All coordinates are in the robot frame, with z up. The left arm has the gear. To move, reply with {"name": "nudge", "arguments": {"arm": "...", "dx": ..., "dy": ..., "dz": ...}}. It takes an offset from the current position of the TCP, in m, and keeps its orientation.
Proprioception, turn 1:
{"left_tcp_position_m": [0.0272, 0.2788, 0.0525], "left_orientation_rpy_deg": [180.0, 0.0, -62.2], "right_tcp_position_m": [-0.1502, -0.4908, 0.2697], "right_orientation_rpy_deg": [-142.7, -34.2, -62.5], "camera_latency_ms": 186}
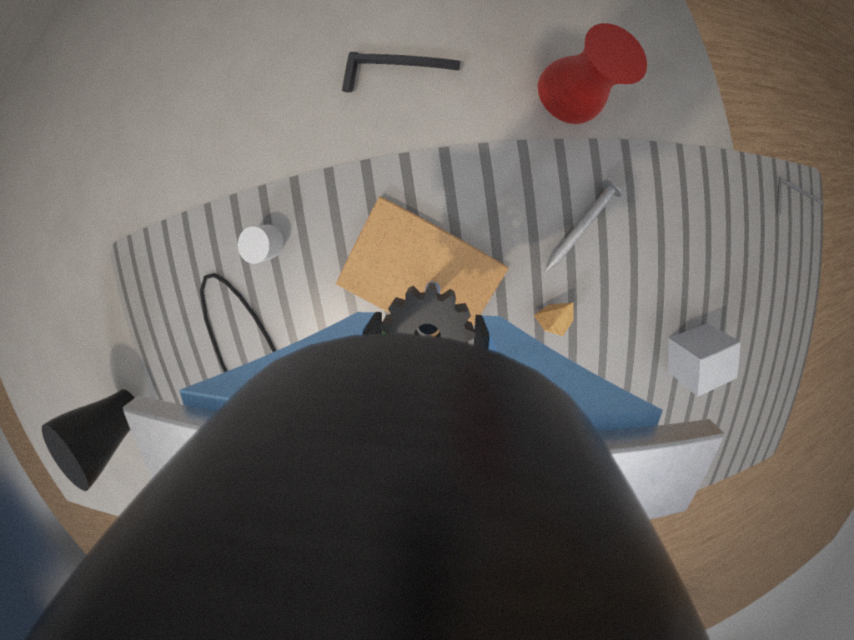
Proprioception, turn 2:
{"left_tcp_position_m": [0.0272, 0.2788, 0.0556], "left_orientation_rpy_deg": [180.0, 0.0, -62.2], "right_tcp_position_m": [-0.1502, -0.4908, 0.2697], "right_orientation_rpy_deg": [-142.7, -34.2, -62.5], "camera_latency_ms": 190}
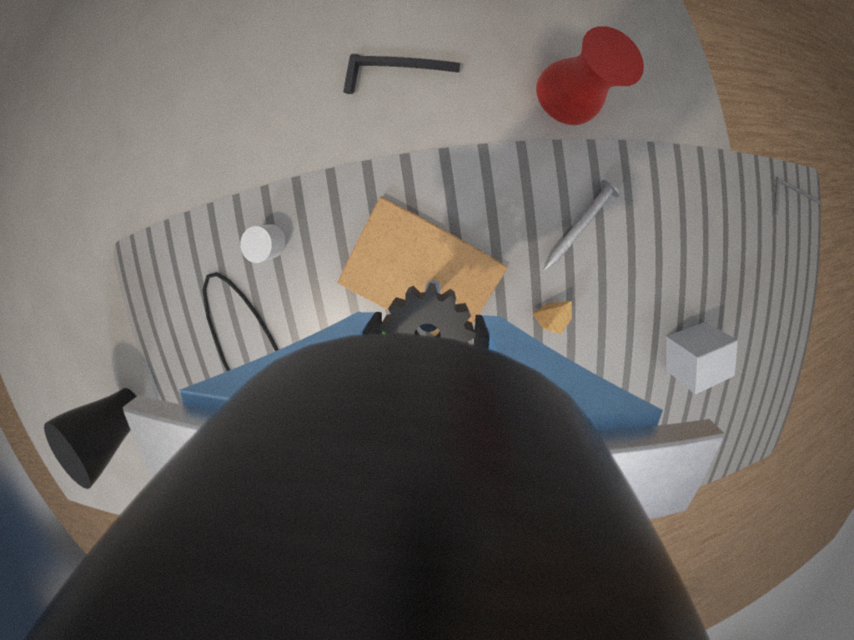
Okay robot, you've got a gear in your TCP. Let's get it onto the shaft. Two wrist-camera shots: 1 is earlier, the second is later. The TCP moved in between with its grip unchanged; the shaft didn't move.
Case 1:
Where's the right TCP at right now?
[-0.1502, -0.4908, 0.2697]
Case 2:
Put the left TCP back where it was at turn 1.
{"name": "nudge", "arguments": {"arm": "left", "dx": 0.0000, "dy": 0.0000, "dz": -0.0031}}
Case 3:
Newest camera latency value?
190 ms
